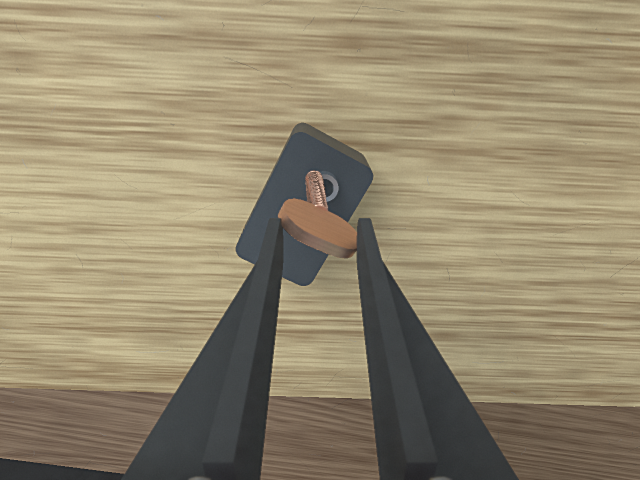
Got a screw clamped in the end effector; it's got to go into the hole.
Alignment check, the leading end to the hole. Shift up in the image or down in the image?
Down

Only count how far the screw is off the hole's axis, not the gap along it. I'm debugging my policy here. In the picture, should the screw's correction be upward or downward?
Downward

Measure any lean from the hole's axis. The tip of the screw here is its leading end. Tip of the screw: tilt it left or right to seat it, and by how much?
Right by 3°

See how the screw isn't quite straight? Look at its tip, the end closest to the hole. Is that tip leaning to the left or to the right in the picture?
Left

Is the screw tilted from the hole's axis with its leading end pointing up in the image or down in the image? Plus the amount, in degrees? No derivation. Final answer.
Up, 11°

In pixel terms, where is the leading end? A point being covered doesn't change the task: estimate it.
(314, 178)

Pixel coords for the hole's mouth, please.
(324, 188)

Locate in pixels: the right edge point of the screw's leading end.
(322, 178)

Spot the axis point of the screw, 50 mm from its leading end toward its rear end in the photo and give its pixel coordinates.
(321, 240)

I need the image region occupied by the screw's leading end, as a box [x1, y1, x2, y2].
[305, 170, 322, 186]

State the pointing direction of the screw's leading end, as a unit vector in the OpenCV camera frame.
[-0.07, -0.55, 0.83]

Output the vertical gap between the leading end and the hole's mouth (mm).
3 mm

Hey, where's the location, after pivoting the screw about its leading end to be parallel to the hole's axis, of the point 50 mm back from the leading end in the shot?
(313, 214)

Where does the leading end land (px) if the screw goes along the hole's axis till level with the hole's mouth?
(314, 176)

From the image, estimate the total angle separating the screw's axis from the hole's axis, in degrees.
12°
